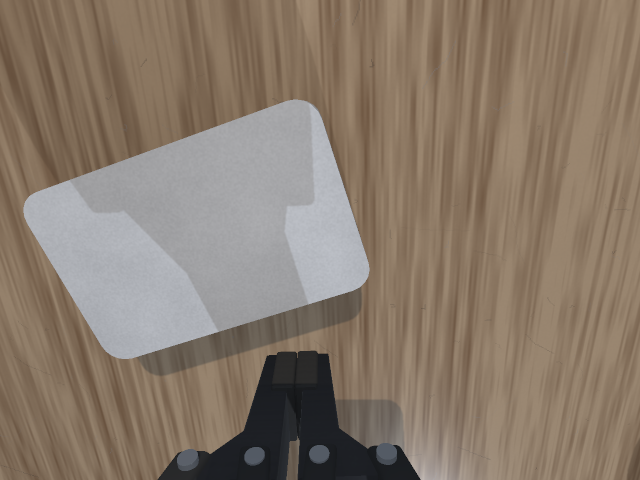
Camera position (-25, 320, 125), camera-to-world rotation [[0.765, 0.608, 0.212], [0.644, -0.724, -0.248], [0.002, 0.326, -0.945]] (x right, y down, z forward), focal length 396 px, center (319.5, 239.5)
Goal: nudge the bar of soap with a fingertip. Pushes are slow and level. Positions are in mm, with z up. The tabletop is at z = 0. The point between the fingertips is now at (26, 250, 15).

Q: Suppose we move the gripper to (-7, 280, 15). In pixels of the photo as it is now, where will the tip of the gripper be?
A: (278, 252)

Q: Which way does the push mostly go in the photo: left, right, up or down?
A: up

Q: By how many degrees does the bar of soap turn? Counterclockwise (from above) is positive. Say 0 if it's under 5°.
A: 21
